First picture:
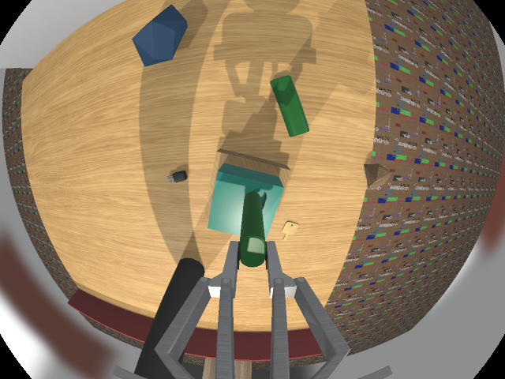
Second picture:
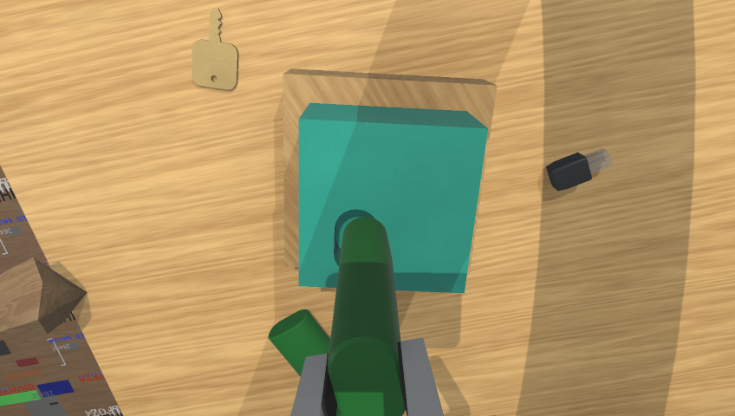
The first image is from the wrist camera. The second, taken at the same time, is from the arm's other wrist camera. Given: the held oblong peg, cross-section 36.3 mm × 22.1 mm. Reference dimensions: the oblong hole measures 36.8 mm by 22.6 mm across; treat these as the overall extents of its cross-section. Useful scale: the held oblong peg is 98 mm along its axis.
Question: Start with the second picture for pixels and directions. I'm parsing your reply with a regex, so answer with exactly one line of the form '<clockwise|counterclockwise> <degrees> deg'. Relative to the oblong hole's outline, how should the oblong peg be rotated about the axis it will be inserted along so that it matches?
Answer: clockwise 14 deg

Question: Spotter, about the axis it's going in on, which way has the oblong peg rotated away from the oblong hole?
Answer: Counterclockwise

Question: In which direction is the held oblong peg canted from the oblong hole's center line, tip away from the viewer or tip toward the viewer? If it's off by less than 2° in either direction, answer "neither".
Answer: neither

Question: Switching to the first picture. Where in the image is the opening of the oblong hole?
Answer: (257, 201)

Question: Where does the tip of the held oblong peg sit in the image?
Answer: (252, 203)

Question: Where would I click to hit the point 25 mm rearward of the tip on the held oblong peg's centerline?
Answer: (252, 213)

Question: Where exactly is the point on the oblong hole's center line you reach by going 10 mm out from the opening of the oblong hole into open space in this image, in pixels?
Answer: (257, 204)

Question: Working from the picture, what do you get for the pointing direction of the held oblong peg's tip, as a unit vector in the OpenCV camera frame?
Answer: [0.00, -0.36, 0.93]

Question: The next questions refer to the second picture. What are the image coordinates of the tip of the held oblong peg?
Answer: (367, 249)

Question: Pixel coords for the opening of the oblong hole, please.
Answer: (355, 242)

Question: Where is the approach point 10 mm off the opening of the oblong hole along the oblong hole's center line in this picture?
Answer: (355, 250)

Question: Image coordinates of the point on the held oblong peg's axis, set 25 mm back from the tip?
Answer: (367, 273)

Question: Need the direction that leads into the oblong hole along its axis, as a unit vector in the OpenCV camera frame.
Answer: [-0.01, -0.36, 0.93]

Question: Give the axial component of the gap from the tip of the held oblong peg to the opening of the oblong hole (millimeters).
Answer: 10.1 mm

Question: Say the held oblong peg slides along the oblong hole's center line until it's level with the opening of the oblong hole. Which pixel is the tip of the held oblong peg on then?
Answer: (367, 240)

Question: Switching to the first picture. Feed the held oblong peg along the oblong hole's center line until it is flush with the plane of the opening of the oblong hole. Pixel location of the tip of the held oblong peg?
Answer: (252, 200)
